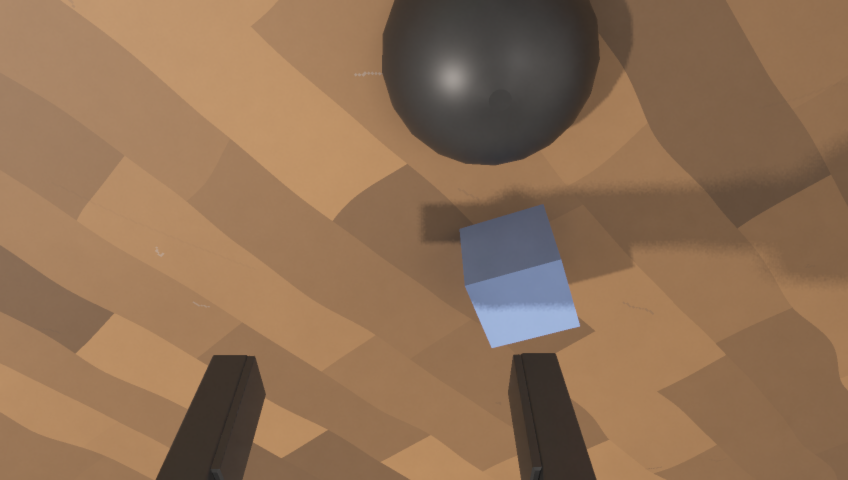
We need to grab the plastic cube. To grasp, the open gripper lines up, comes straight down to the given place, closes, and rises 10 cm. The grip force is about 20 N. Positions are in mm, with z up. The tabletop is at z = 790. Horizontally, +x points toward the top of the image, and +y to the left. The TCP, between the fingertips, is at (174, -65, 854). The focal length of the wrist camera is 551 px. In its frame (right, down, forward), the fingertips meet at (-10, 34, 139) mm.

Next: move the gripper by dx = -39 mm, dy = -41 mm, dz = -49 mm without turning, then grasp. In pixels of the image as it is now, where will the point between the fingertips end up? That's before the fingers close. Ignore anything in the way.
(508, 337)

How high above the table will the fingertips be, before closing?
15 mm

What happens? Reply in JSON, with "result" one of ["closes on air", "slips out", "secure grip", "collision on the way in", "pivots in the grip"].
{"result": "closes on air"}

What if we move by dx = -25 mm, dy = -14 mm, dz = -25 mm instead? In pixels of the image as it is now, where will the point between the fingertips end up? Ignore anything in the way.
(436, 361)

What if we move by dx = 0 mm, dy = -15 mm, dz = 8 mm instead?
(444, 400)
